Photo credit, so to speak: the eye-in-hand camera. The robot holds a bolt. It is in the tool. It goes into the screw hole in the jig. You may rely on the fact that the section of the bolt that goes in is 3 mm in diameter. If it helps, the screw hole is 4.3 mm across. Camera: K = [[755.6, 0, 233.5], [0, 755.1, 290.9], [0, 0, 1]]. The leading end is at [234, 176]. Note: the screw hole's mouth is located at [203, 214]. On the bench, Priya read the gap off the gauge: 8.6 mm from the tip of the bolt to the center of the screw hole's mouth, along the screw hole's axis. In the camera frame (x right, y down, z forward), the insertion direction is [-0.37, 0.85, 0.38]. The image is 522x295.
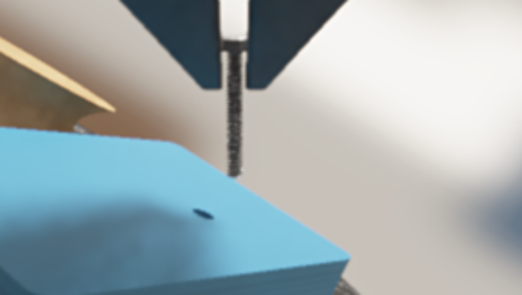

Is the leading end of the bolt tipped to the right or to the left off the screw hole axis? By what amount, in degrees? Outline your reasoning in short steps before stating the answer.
Leading end at [234, 176]
20 mm back along its center line: [234, 58]
If it were straight, that would be at [279, 67]
The difference has a component of 44.5 px to the left
At about 6.1 px/mm, that's 44.5 / 6.1 = 7.3 mm
Its back end leans asin(7.3 / 20) = 21° that way, so its leading end points to the right
So: right, 21°
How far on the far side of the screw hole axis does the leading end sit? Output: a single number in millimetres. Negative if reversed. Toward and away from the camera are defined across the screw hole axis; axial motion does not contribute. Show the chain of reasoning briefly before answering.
Leading end at [234, 176], screw hole at [203, 214]
Gap along the axis ≈ 8.6 mm
Pushed straight in, it lands at [216, 220]
Its miss has a component of 0.7 px nearer to the camera
Scale that way ≈ 1.72 px/mm
Offset = 0.7 / 1.72 = 0.4 mm
So: -0.4
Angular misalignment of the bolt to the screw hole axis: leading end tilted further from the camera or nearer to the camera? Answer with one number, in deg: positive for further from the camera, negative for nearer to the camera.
3
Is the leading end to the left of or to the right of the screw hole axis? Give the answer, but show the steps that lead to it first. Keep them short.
Leading end at [234, 176], screw hole at [203, 214]
Gap along the axis ≈ 8.6 mm
Pushed straight in, it lands at [216, 220]
Its miss has a component of 14.7 px to the right
Scale that way ≈ 5.57 px/mm
Offset = 14.7 / 5.57 = 2.6 mm
So: right
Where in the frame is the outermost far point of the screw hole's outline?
[204, 210]
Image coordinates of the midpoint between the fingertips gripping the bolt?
[234, 77]
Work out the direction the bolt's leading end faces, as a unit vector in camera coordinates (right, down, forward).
[0.00, 0.91, 0.42]
